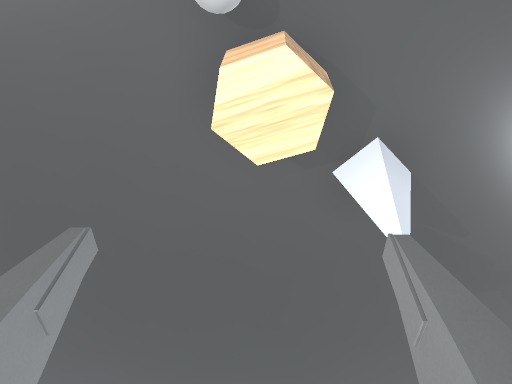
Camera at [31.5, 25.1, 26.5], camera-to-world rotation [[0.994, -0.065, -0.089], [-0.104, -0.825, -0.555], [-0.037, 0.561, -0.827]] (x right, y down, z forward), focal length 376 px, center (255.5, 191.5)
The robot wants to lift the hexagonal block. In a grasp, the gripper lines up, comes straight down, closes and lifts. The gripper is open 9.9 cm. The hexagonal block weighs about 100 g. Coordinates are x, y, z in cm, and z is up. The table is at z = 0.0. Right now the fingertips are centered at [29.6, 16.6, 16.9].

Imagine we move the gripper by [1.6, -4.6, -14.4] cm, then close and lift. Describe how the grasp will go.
It slips out as the fingers close.

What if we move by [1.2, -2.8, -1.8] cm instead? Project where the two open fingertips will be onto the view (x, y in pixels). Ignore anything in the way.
[161, 258] and [398, 264]

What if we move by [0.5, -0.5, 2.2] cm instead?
[87, 298] and [418, 307]

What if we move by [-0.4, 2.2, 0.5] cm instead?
[53, 194] and [382, 200]

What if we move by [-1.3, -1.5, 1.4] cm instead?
[58, 300] and [351, 308]
